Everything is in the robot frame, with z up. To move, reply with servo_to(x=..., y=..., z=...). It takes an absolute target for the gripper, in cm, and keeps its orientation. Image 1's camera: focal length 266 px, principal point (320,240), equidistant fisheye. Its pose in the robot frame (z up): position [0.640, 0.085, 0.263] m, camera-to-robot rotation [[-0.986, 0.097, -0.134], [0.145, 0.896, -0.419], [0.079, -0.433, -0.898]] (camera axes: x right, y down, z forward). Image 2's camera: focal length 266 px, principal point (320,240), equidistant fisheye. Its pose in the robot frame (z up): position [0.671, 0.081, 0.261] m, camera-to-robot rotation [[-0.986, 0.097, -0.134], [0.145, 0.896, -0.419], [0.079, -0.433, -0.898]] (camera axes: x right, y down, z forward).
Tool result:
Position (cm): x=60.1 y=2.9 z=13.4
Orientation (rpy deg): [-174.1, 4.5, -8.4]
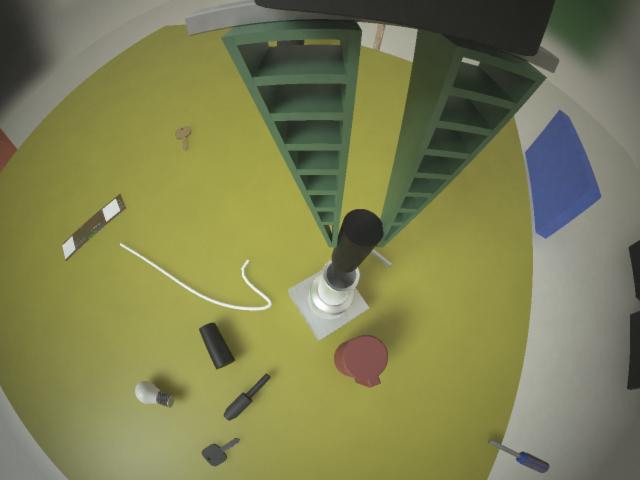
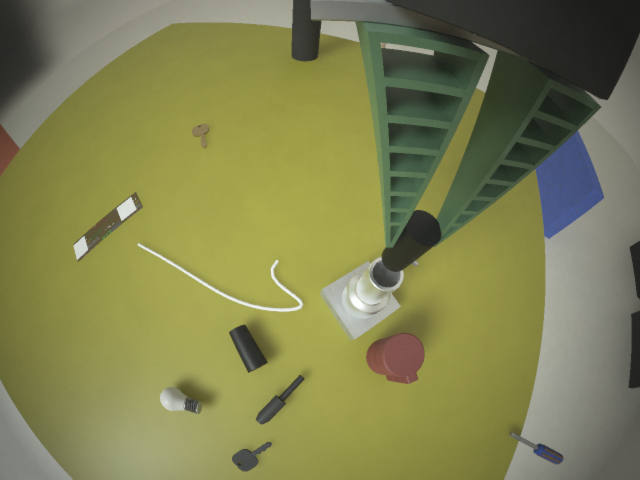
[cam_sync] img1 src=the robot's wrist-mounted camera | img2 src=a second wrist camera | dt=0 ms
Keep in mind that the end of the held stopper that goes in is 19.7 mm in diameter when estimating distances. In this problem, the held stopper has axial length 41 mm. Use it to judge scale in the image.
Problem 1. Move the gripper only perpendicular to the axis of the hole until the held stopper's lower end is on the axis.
servo_to(x=60.1, y=3.3, z=13.4)
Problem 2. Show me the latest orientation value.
[-174.1, 4.5, -8.4]
